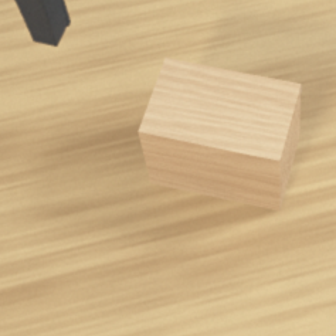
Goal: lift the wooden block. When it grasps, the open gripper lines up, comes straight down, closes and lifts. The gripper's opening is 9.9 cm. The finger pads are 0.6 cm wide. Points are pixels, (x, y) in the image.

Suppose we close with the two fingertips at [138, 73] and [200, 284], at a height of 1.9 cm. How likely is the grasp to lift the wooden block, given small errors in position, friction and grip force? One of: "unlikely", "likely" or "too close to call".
unlikely
